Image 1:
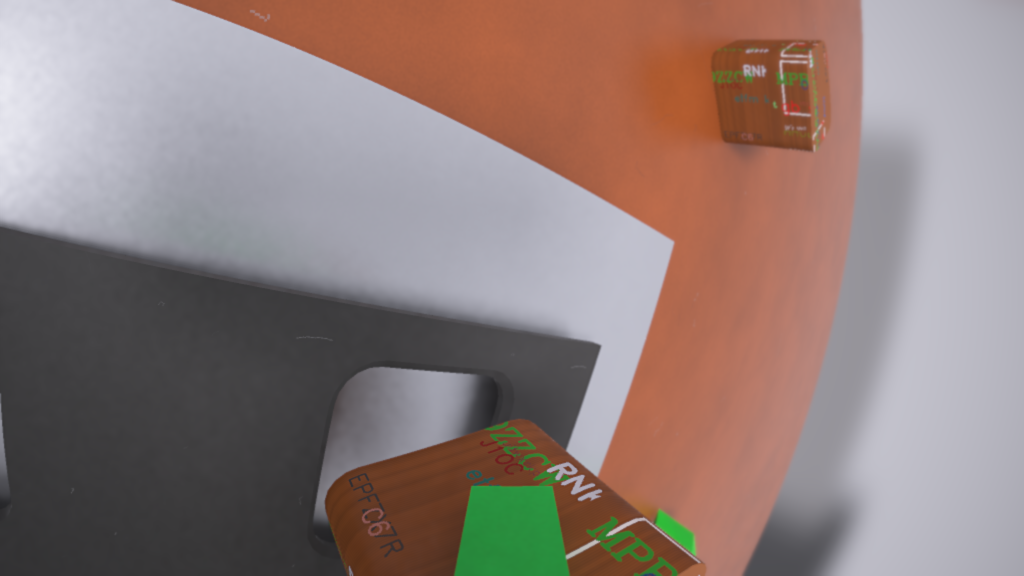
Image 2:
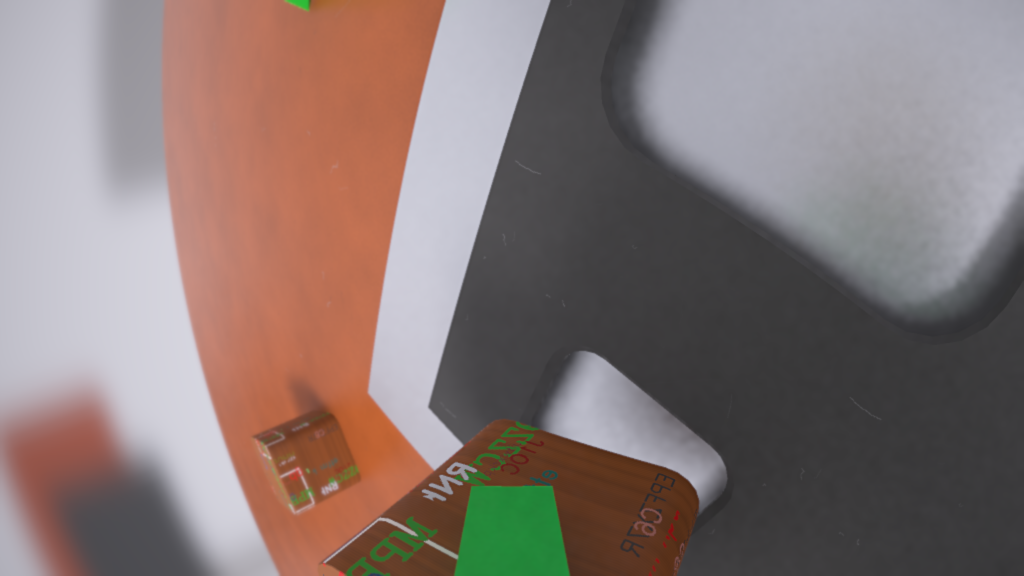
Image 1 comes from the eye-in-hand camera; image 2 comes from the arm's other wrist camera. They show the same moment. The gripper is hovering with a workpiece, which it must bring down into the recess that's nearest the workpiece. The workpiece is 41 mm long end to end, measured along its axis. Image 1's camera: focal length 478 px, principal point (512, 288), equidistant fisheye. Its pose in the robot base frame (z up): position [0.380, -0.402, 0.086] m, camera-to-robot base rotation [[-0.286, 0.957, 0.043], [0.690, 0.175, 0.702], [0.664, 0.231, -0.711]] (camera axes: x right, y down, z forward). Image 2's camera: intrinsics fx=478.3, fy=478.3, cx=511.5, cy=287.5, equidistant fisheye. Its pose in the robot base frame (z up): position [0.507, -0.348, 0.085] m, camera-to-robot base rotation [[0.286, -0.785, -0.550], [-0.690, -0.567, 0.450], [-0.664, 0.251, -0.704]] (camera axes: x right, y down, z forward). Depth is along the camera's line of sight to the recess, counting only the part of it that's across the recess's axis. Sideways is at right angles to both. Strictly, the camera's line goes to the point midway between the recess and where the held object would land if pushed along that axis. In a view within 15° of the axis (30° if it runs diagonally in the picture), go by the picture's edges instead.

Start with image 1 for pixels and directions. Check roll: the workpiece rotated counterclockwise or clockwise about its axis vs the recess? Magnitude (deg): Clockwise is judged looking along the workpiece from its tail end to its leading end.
Counterclockwise, 23°

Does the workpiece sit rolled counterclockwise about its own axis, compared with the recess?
Yes

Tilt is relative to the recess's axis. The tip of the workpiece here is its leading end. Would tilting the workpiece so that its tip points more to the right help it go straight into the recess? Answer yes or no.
no

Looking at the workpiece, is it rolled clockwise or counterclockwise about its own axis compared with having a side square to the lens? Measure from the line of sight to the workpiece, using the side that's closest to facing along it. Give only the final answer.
Clockwise
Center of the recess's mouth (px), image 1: (417, 467)
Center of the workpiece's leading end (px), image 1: (446, 528)
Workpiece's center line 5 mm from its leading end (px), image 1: (458, 545)
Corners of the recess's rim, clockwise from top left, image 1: (347, 366), (516, 379), (467, 531), (311, 556)
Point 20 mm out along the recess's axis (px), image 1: (474, 517)
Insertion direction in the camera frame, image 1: [-0.66, -0.23, 0.71]
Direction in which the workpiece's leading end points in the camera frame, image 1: [-0.52, -0.28, 0.81]
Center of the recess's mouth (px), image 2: (605, 470)
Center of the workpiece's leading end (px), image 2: (577, 528)
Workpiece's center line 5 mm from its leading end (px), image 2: (565, 545)
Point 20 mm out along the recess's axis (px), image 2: (549, 522)
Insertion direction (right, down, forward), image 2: [0.66, -0.25, 0.70]
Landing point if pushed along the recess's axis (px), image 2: (627, 477)
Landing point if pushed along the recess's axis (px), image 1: (397, 478)
